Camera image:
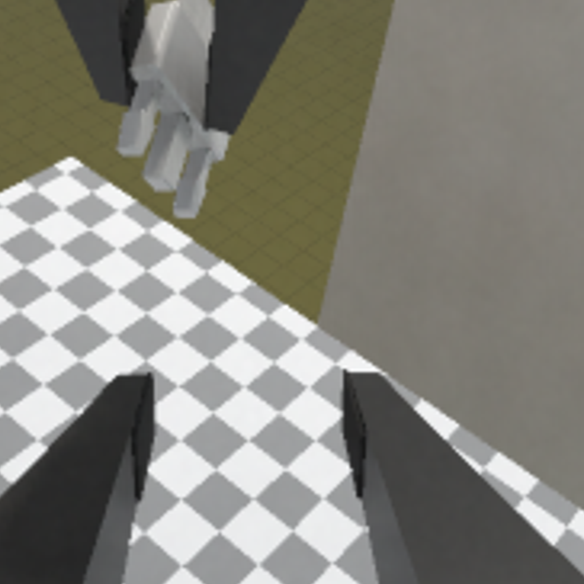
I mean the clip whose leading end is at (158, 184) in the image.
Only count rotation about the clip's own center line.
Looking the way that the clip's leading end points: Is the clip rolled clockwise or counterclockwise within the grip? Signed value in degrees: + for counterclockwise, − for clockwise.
-30

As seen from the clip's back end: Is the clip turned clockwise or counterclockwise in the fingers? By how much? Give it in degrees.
clockwise, 30 degrees
